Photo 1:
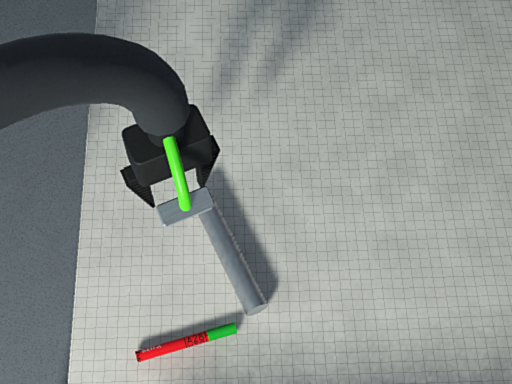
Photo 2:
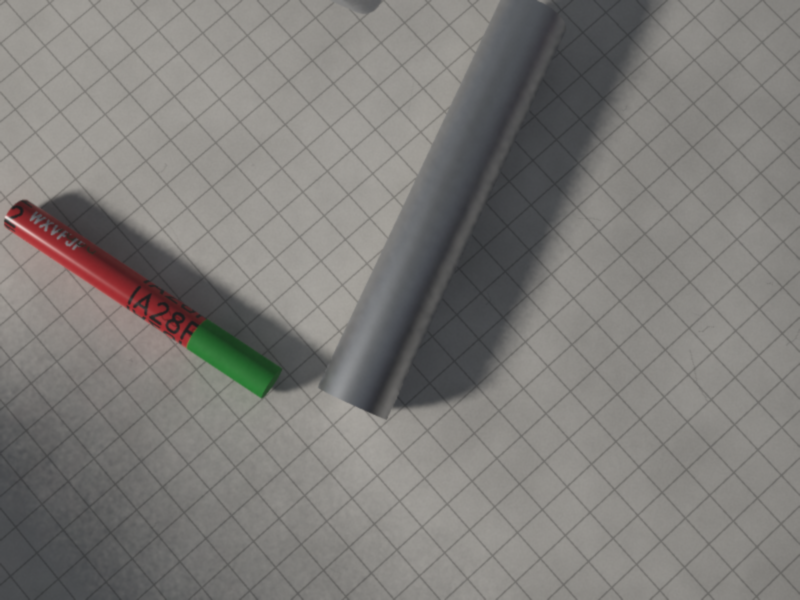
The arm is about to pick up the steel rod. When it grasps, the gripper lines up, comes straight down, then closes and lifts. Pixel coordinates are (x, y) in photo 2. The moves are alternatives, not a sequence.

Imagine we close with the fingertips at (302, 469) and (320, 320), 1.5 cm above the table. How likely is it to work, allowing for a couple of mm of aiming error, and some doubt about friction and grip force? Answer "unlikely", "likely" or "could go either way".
unlikely

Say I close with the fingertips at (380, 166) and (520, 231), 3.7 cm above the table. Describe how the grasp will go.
The fingers miss it, and close on air.
